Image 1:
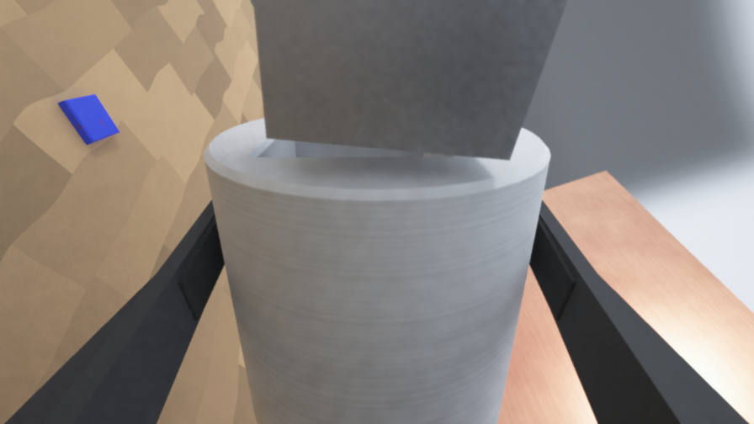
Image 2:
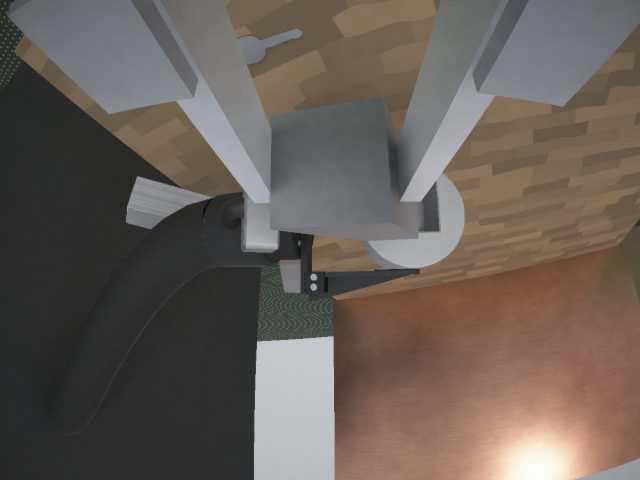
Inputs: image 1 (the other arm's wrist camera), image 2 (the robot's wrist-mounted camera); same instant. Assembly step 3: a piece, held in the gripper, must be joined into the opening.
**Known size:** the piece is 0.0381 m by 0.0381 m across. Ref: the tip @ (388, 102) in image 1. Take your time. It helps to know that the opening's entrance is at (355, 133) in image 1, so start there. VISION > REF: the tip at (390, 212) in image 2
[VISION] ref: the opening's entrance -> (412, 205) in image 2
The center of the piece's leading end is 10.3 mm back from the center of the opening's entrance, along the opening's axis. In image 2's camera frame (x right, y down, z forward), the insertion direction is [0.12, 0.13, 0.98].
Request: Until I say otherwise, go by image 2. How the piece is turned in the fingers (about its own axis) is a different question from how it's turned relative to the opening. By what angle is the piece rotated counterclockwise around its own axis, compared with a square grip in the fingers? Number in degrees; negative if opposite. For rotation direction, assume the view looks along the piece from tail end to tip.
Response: +1
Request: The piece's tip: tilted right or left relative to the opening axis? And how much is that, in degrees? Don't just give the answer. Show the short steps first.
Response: Tip at (390, 212)
50 mm back along its center line: (378, 203)
If it were straight, that would be at (398, 193)
The difference has a component of 20.8 px left
At about 1.78 px/mm, that's 20.8 / 1.78 = 11.7 mm
Its tail end leans asin(11.7 / 50) = 14° that way, so its tip points right
So: 14 degrees right
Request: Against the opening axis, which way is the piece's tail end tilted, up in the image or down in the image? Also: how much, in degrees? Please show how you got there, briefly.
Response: Tip at (390, 212)
50 mm back along its center line: (378, 203)
If it were straight, that would be at (398, 193)
The difference has a component of 8.3 px down in the image
At about 1.74 px/mm, that's 8.3 / 1.74 = 4.8 mm
Its tail end leans asin(4.8 / 50) = 6° that way, so its tip points up in the image
So: 6 degrees down
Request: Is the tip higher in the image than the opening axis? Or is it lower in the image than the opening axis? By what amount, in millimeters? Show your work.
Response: Tip at (390, 212), opening at (412, 205)
Gap along the axis ≈ 10.3 mm
Pushed straight in, it lands at (389, 215)
Its miss has a component of 10.2 px down in the image
Scale that way ≈ 1.33 px/mm
Offset = 10.2 / 1.33 = 7.7 mm
So: 7.7 mm lower
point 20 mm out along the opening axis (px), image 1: (353, 46)
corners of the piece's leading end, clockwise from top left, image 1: (305, 62), (467, 78), (509, 160), (266, 138)
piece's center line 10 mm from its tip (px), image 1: (394, 48)
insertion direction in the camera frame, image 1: [0.00, 0.91, 0.42]
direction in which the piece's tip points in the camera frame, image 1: [-0.09, 0.78, 0.62]
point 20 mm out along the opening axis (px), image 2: (417, 198)
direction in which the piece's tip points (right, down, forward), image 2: [0.35, 0.03, 0.94]
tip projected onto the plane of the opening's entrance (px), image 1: (387, 153)
